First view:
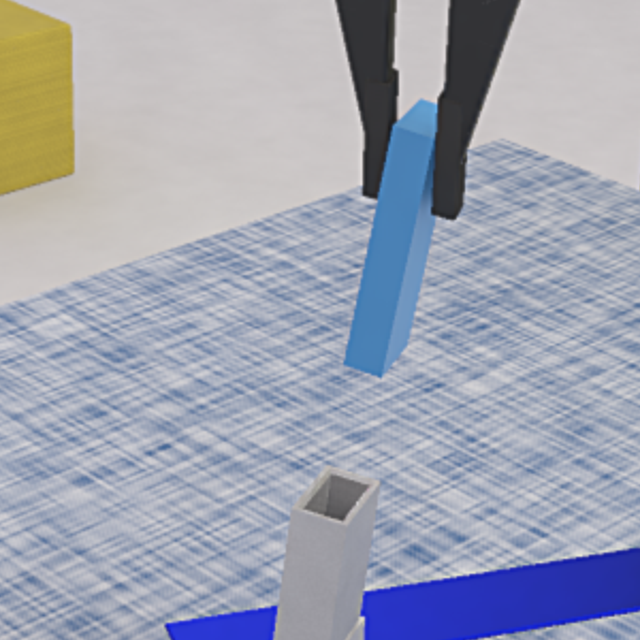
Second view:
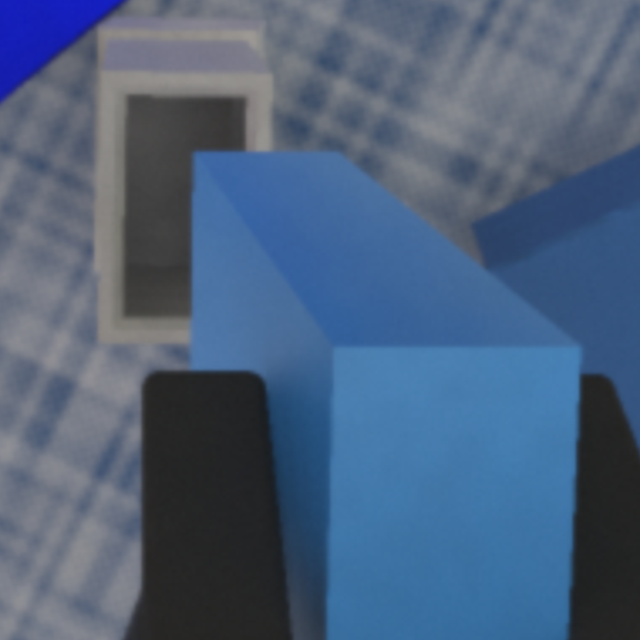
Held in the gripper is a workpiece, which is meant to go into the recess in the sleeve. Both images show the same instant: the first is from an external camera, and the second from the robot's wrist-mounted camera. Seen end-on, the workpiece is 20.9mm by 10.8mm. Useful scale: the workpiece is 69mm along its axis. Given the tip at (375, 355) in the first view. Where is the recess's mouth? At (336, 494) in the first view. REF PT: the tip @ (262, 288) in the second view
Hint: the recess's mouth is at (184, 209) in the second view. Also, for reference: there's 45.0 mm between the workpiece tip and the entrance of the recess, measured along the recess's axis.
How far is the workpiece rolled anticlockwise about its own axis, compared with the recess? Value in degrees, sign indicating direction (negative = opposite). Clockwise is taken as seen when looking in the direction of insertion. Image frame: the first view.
1

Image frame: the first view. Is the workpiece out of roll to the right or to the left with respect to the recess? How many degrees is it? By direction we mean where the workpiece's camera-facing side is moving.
1 degree right

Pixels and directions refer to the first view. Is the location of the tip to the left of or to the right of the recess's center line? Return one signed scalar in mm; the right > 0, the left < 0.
4.8

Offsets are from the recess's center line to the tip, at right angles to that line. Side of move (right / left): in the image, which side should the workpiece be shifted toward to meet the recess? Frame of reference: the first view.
Left

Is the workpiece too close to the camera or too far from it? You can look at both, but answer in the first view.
Too close

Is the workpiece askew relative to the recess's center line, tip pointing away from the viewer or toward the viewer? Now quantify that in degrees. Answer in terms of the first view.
1 degree away

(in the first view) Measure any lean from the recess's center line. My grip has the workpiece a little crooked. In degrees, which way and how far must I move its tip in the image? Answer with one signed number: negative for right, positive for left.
-3°
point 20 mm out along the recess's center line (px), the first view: (346, 431)
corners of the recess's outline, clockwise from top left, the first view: (331, 470), (370, 482), (342, 519), (302, 506)
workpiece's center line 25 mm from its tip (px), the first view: (393, 272)
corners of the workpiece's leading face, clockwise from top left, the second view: (193, 151), (337, 151), (330, 423), (189, 423)
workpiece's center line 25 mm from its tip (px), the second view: (309, 360)
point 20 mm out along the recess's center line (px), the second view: (189, 242)
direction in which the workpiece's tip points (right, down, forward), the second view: [-0.05, -0.18, 0.98]
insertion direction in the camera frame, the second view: [0.01, -0.17, 0.99]
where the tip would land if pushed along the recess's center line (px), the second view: (235, 205)
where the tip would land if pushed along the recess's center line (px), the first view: (354, 498)
